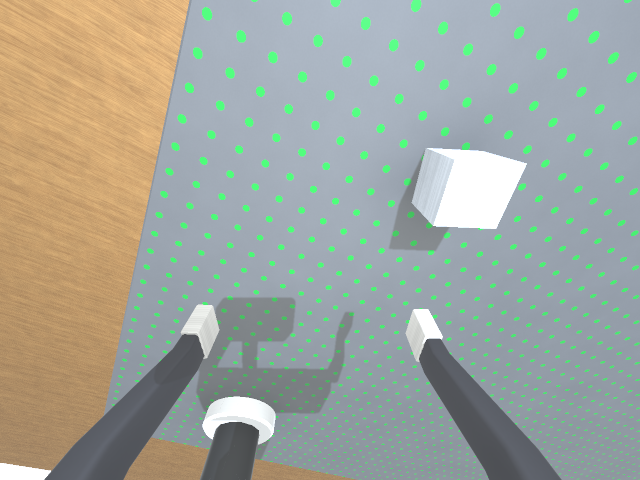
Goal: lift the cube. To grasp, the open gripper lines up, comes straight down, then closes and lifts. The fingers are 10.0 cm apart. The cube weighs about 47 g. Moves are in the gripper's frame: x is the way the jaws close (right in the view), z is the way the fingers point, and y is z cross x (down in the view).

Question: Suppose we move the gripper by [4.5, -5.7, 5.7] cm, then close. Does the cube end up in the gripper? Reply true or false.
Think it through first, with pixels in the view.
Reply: Open fingertips: [308, 180] and [470, 185]
Their height above the table: 1.7 cm
Way in: a finger hits the cube at [497, 211].
Answer: false

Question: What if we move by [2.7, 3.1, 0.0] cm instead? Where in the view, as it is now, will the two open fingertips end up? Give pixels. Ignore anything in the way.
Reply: [273, 356] and [442, 359]

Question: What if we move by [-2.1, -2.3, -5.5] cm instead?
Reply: [43, 418] and [415, 422]
